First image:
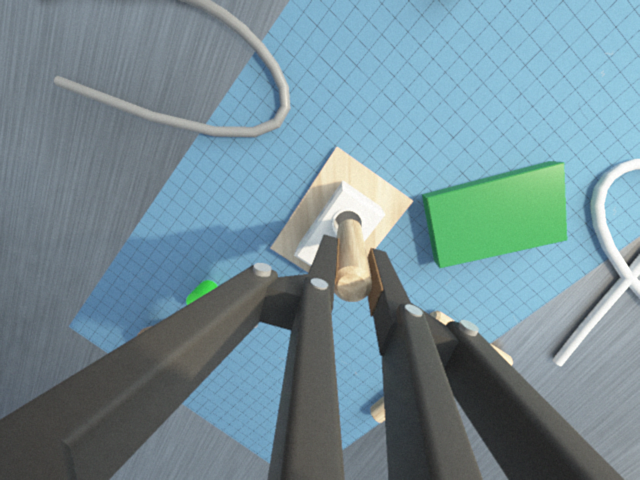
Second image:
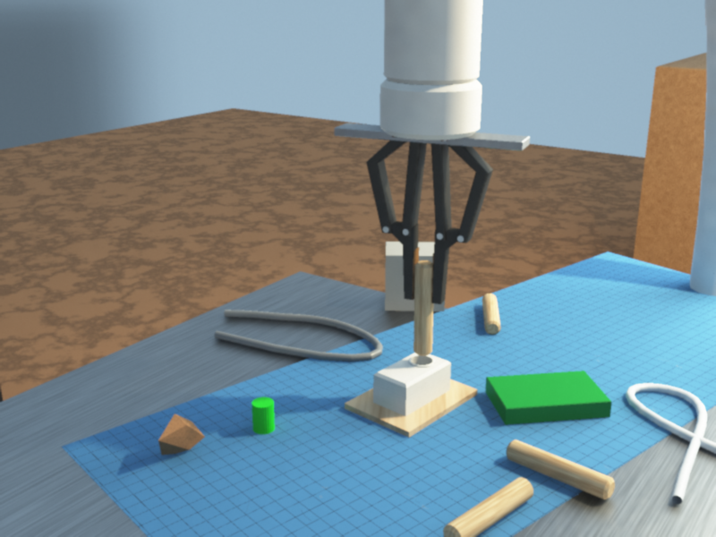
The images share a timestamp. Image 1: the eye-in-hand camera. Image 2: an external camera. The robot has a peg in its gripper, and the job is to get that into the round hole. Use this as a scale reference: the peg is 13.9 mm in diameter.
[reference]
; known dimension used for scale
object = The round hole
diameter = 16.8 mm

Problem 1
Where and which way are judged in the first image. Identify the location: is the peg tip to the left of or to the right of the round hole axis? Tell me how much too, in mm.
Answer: 0.7 mm right
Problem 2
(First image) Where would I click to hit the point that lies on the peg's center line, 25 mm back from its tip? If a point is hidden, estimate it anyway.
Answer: (350, 244)
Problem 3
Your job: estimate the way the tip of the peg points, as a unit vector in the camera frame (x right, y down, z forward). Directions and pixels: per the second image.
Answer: [0.01, 0.95, 0.33]
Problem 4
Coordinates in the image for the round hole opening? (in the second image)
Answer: (421, 360)
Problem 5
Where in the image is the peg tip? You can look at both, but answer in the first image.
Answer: (349, 230)
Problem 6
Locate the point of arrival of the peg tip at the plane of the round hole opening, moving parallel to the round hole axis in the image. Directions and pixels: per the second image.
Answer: (422, 361)
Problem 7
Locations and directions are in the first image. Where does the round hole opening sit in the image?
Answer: (348, 224)
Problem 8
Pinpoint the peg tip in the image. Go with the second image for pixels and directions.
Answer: (422, 353)
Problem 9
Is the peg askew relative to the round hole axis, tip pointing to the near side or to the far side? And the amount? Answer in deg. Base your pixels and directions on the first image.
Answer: 1 deg to the far side
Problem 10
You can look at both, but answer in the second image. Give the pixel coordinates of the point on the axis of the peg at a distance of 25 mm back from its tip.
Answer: (423, 322)
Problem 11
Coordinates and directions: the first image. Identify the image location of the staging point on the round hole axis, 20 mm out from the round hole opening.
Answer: (348, 234)
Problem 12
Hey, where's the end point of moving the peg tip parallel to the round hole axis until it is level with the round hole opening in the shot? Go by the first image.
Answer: (349, 227)
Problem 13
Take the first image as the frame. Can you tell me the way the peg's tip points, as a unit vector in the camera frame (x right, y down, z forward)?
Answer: [0.08, -0.31, 0.95]
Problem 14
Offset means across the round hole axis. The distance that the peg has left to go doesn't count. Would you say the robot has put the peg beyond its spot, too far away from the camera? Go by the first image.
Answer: Yes
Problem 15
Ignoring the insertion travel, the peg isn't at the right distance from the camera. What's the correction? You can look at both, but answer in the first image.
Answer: Bring it closer to the camera.
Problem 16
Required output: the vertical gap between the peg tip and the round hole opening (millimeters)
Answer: 6.8
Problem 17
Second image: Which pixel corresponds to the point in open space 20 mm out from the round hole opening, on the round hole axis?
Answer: (422, 335)
